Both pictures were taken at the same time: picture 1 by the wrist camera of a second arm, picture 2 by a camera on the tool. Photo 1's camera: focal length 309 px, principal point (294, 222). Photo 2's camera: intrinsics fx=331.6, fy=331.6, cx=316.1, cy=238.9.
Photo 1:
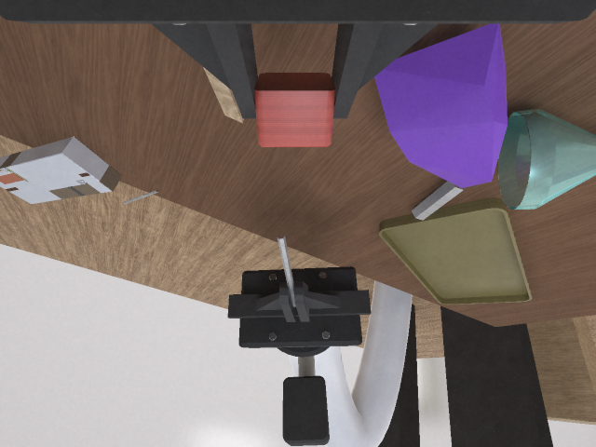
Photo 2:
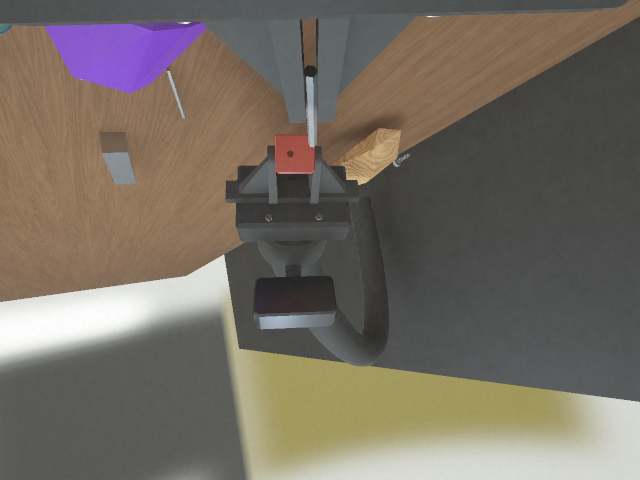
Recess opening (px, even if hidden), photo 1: (302, 134)
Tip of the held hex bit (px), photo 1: (281, 236)
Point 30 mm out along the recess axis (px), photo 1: (301, 210)
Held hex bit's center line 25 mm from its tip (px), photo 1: (287, 268)
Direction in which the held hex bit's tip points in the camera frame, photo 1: [-0.09, -0.65, -0.75]
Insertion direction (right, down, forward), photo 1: [0.00, -0.79, -0.61]
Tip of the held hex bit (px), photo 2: (312, 143)
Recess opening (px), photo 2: (290, 154)
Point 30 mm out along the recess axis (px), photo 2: (291, 151)
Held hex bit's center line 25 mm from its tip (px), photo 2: (311, 124)
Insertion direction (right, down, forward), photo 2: [-0.10, -0.22, 0.97]
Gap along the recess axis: 0.0454 m
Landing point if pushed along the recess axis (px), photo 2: (305, 149)
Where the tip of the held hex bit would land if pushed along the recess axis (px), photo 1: (277, 131)
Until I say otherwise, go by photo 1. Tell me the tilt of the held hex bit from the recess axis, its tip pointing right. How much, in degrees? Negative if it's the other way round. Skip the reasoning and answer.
-5
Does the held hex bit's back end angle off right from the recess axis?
Yes
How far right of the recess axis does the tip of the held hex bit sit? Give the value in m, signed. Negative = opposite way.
-0.0083
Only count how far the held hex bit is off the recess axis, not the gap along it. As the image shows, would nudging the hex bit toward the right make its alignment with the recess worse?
No
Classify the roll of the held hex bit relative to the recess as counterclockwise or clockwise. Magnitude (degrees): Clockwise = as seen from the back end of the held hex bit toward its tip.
Hard to tell from this view: probably between 11° clockwise and 26° counterclockwise. I'd look again from closer, or from another side.
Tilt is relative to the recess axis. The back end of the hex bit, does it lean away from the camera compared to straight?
Yes
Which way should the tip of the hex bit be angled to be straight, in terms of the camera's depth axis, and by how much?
Away from the camera, 11°
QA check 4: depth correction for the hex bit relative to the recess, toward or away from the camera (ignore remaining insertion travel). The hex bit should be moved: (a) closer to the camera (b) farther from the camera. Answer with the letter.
a
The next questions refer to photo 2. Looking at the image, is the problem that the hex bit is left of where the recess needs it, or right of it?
It's right of it.
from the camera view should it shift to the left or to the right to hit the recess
to the left
